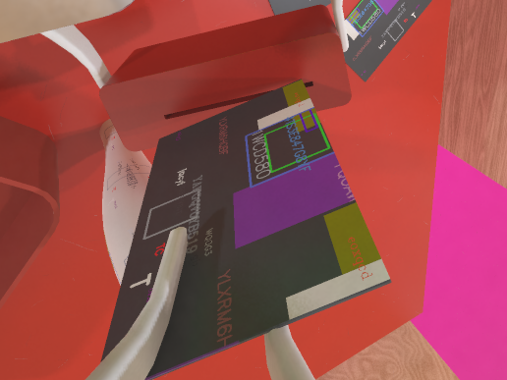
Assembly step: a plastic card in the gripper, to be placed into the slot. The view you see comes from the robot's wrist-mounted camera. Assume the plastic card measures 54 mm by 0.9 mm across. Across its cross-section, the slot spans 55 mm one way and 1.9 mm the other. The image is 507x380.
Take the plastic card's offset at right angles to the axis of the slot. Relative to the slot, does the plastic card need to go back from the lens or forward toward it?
Forward toward the lens, 2 mm.
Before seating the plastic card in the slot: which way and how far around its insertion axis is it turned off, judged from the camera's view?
counterclockwise 8°
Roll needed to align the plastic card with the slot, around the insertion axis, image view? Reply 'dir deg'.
cw 8
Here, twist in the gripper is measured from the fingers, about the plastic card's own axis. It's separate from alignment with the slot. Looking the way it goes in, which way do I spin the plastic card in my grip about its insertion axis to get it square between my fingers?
Clockwise
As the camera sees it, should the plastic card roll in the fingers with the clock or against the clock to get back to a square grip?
with the clock
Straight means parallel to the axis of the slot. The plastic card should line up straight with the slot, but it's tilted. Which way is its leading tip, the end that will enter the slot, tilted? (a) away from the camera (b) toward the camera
a
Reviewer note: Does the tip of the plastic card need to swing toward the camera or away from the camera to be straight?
The tip needs to swing 3° toward the camera.
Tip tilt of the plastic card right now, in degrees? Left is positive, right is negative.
+6°
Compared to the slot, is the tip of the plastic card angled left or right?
Left.
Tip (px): (230,109)
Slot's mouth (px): (237,100)
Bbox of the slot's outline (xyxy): [165, 81, 312, 119]
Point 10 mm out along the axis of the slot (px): (235,114)
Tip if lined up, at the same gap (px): (236,106)
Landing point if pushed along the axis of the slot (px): (231,103)
